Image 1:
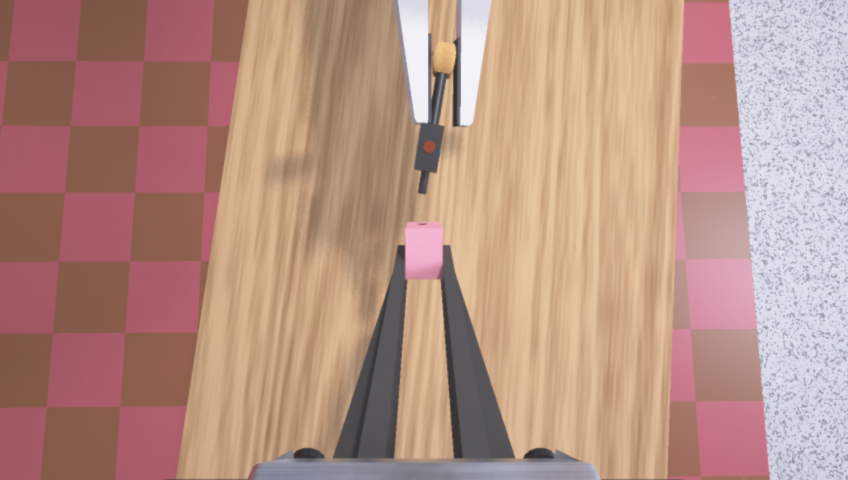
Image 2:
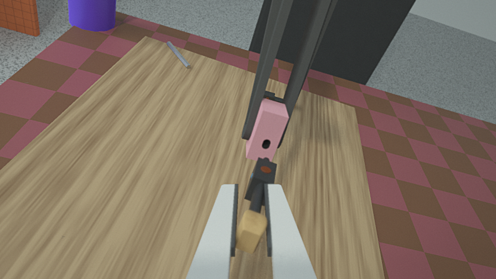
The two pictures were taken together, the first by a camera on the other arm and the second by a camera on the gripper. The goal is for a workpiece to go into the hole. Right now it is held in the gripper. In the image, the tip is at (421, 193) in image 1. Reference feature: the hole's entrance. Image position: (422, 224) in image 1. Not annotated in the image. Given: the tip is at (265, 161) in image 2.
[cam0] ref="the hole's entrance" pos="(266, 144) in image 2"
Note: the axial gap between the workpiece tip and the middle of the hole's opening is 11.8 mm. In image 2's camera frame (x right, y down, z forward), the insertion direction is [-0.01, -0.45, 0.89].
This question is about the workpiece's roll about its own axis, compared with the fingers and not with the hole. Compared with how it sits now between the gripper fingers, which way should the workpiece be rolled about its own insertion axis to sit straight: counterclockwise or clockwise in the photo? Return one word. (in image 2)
counterclockwise

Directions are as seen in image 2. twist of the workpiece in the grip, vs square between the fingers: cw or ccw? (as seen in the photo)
cw

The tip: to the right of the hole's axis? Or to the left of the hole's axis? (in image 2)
left

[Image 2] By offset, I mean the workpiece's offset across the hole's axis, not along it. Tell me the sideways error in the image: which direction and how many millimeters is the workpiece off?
Left, 1.3 mm

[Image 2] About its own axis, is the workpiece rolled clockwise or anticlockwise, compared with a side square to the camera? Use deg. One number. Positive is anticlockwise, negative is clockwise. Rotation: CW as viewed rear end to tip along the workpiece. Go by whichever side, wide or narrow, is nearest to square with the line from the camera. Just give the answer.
-9.1

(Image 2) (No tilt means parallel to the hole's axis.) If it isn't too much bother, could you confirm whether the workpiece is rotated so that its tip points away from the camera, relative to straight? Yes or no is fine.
Yes

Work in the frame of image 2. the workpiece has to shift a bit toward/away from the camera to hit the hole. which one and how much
toward, 3.1 mm

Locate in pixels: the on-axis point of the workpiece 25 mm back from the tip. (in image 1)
(432, 130)

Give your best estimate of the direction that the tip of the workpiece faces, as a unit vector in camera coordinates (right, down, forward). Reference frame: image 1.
[-0.16, 0.98, 0.13]

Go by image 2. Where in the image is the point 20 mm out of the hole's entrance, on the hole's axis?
(268, 164)

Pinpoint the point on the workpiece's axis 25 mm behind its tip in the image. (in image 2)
(259, 189)

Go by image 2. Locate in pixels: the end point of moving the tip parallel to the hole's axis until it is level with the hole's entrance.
(264, 149)

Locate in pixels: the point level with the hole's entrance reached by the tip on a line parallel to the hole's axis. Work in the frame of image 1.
(421, 223)

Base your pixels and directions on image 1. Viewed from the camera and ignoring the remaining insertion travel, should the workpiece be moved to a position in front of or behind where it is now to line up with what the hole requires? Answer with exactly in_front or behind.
in_front
